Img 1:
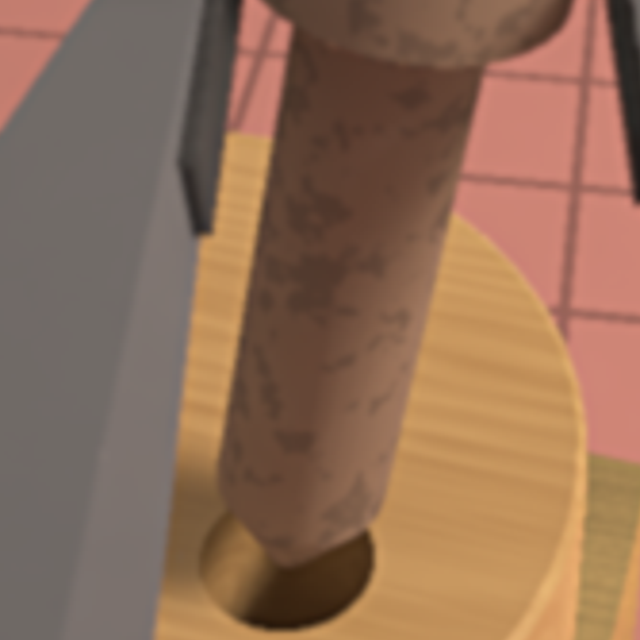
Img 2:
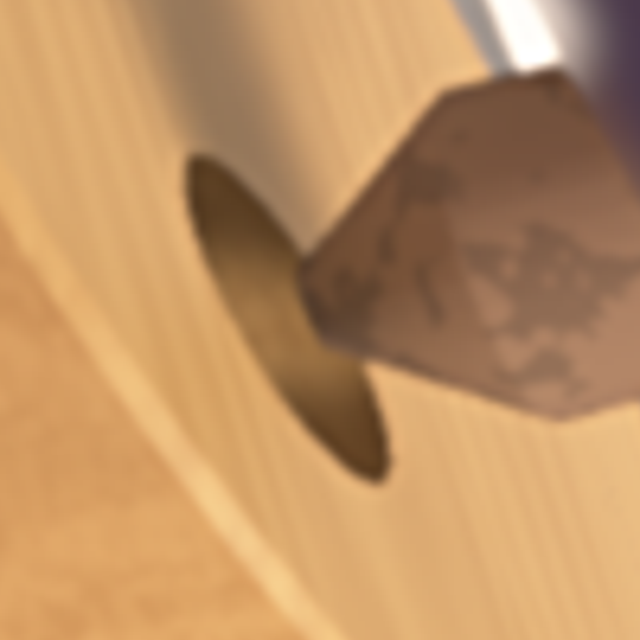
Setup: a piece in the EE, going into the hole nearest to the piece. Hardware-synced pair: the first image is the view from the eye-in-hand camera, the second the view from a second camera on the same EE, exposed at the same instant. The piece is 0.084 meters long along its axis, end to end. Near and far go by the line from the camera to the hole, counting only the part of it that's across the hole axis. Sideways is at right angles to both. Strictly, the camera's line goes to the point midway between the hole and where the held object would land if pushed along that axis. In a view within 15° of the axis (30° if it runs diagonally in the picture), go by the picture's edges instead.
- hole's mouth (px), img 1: (287,557)
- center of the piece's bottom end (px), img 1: (287,549)
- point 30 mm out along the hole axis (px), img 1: (277,305)
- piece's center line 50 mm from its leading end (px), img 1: (379,89)
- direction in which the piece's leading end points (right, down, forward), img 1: [-0.17, 0.85, 0.49]
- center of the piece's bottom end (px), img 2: (315,308)
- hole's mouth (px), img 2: (291,321)
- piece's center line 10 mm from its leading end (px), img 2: (529,252)
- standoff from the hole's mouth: 1.3 mm
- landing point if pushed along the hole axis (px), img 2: (289,320)
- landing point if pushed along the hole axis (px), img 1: (287,559)
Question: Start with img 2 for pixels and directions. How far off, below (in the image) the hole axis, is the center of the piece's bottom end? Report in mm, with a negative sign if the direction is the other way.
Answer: -0.1
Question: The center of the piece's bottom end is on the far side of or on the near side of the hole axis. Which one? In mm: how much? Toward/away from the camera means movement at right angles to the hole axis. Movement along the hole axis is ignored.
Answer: near side, 0.2 mm
